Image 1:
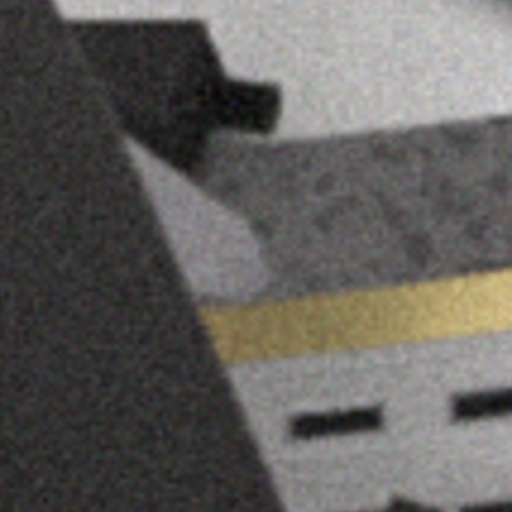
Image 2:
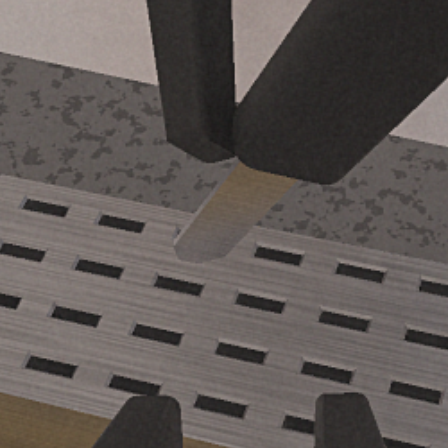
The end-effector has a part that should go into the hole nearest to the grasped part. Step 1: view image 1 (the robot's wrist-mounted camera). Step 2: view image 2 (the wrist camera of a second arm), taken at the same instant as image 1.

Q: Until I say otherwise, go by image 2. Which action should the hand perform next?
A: Swing the part's top 19 degrees left and 25 degrees to the far side, pivoting on its tip. Turn it 16 degrees clockwise, as seen from its top. Move the part 1.7 mm left and 2.9 mm to the near side. Then guide it straight in.
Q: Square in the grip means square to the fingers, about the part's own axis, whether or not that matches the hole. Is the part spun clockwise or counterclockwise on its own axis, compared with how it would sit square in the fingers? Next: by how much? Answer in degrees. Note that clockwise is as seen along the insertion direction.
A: clockwise, 6 degrees
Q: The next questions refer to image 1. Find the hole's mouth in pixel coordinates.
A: [334, 419]
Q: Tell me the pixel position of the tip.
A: [257, 287]
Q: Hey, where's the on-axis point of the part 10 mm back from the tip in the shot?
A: [197, 246]
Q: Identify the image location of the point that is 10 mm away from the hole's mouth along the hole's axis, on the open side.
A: [322, 396]
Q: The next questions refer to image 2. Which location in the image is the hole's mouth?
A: [219, 404]
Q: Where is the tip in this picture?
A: [189, 260]
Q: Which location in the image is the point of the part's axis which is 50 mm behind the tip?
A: [267, 169]
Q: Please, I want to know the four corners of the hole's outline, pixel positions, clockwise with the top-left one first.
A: [198, 392], [246, 403], [241, 416], [193, 404]
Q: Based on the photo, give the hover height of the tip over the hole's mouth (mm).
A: 54.9 mm
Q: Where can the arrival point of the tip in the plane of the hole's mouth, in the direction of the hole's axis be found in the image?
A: [223, 392]
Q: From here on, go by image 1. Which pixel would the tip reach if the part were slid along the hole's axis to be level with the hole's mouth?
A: [334, 442]
